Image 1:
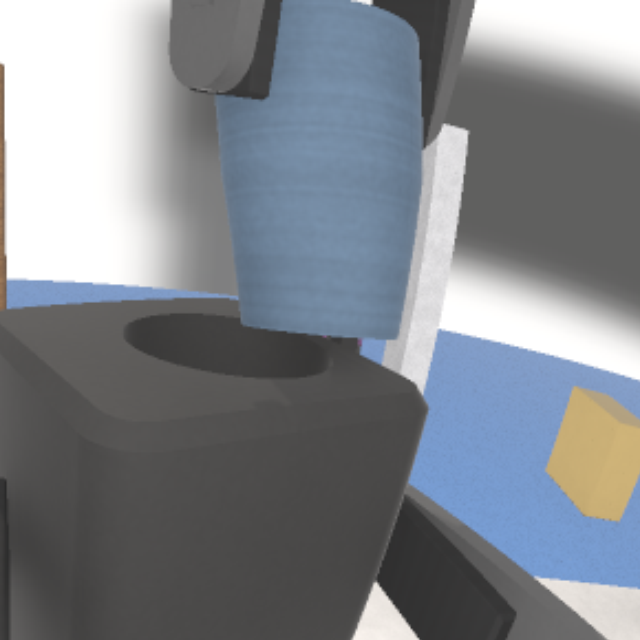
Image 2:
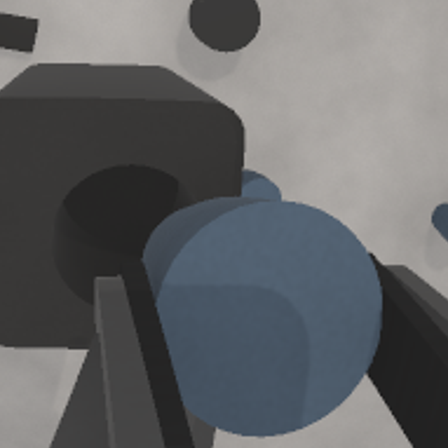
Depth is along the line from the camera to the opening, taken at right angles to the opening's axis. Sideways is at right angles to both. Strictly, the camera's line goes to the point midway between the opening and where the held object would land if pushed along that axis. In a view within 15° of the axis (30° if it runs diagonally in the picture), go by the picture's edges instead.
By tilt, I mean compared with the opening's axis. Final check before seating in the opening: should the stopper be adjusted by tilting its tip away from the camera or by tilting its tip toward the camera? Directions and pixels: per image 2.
It should be adjusted by tilting its tip 10.0° toward the camera.
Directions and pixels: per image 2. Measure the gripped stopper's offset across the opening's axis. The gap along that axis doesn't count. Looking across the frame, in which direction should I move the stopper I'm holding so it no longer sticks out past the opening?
To the left.
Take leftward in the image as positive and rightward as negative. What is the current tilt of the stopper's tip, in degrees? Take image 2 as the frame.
6.0°
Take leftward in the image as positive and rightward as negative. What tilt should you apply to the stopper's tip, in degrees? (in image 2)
-6.0°
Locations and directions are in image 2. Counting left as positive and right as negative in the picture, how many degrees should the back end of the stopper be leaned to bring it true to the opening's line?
6.0°
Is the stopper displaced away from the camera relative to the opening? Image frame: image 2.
Yes
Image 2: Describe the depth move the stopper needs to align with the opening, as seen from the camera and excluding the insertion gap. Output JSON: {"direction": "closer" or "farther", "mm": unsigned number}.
{"direction": "closer", "mm": 6.0}
